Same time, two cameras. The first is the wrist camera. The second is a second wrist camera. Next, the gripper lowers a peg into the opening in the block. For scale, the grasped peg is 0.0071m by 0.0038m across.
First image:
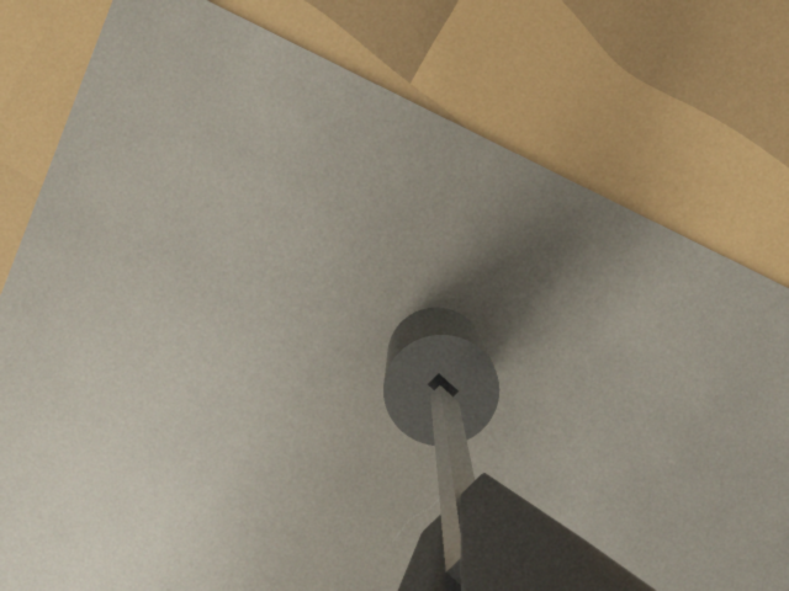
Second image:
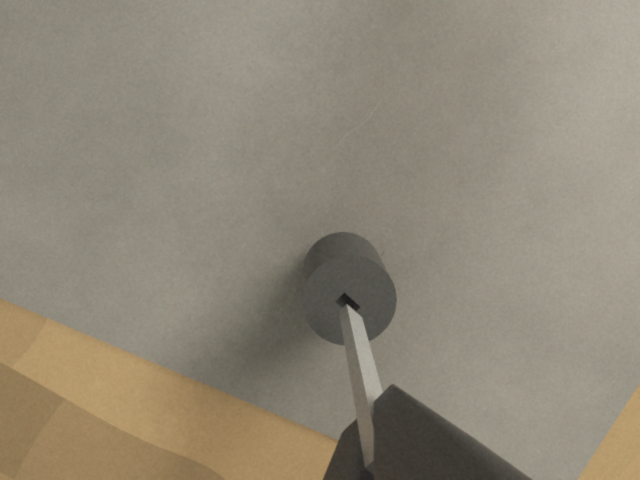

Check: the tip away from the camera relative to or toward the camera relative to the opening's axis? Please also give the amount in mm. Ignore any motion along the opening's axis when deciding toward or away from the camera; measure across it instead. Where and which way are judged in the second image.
0.2 mm away
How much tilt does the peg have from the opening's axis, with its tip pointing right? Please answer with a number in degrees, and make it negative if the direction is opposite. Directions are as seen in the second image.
-0.1
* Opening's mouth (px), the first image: (443, 387)
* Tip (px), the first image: (444, 398)
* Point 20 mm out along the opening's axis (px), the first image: (446, 411)
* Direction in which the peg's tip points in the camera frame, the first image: [0.02, -0.18, 0.98]
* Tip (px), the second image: (350, 314)
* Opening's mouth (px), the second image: (347, 304)
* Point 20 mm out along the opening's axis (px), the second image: (352, 325)
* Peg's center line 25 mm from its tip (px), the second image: (357, 344)
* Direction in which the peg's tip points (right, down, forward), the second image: [-0.03, -0.22, 0.98]
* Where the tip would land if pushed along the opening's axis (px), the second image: (348, 304)
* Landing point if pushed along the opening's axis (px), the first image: (442, 387)
